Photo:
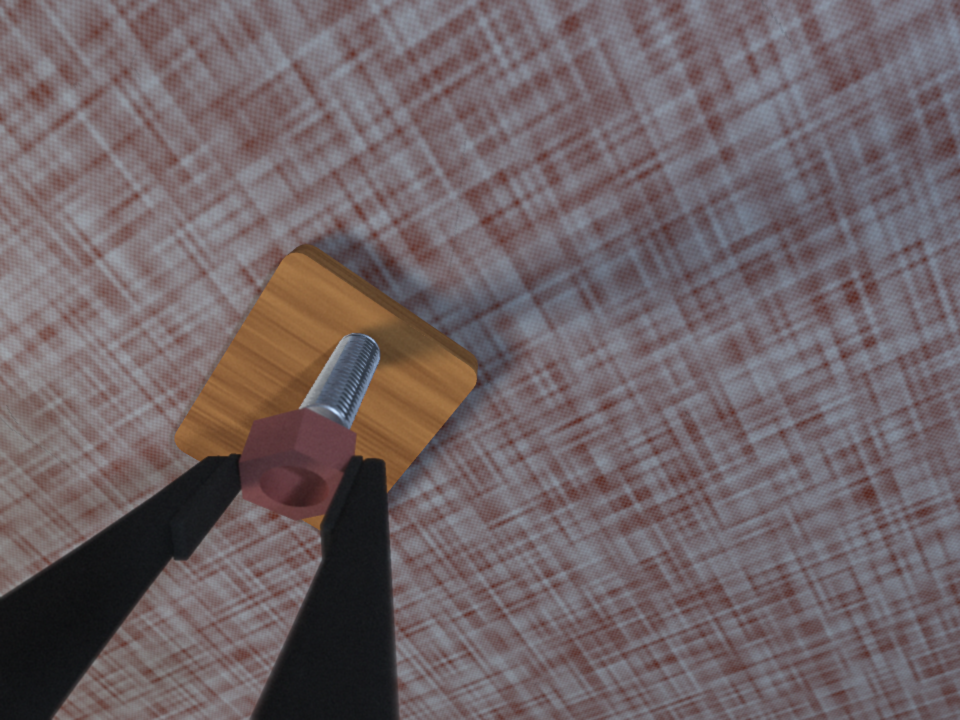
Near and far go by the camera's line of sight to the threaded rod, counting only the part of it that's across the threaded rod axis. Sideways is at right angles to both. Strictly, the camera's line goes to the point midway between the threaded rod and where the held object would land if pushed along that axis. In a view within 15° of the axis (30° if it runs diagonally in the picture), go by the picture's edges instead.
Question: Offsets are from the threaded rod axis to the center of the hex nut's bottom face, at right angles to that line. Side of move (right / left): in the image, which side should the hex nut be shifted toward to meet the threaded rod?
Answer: Right

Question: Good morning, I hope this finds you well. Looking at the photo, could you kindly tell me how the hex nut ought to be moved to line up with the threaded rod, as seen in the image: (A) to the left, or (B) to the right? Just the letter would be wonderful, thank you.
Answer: B

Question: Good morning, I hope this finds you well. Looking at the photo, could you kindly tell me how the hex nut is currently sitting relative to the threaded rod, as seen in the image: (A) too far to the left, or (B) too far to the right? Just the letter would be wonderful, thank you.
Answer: A

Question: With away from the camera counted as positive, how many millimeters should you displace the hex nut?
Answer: 1.5 mm

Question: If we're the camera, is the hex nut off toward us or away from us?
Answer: toward us

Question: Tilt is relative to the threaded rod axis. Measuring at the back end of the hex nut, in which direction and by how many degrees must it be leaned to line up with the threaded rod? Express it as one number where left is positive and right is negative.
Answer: +10°

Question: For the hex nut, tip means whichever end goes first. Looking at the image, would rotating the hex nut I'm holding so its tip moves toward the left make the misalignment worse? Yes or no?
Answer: Yes

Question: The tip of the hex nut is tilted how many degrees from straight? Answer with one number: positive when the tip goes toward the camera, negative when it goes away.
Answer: +16°

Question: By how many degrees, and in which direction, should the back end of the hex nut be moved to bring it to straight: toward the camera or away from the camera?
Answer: 16°, toward the camera

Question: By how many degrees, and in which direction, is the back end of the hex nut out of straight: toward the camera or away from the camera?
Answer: 16°, away from the camera
